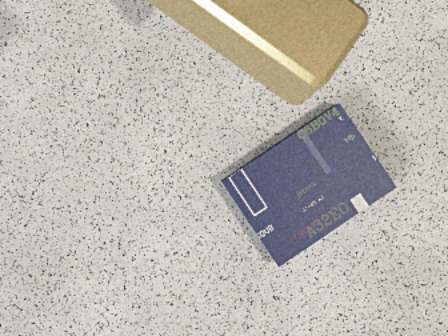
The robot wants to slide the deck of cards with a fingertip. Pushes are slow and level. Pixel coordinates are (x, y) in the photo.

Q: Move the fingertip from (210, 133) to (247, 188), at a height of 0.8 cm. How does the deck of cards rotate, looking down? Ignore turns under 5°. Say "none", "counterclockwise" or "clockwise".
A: counterclockwise
